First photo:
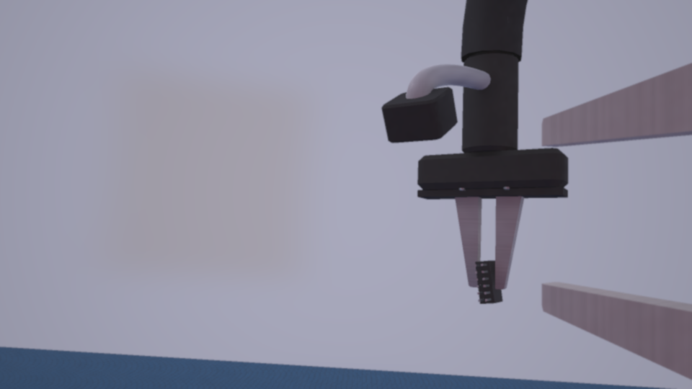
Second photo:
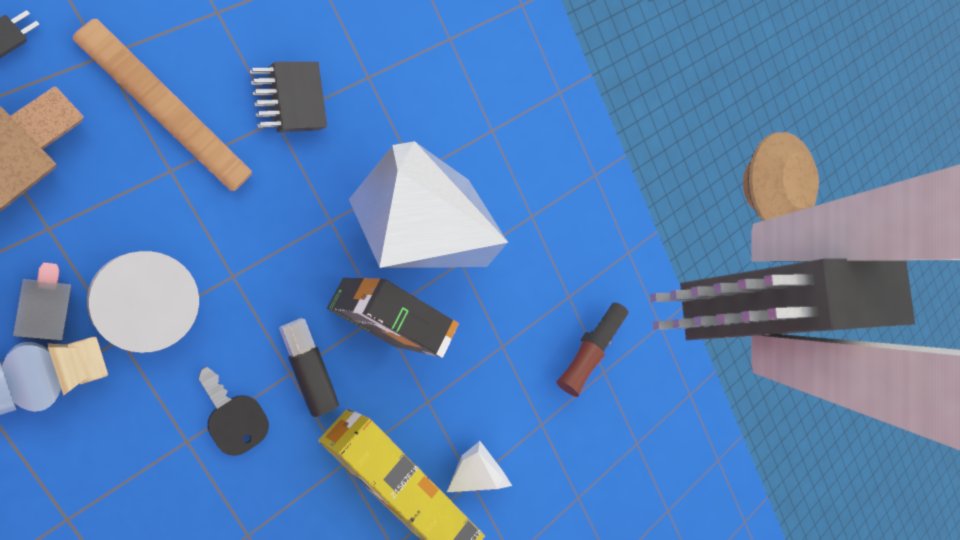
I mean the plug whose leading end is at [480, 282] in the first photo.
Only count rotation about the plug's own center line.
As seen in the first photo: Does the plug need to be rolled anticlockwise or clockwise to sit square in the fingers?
Clockwise

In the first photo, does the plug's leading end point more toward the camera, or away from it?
Toward

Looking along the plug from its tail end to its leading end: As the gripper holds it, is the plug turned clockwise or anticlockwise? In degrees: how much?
8° clockwise
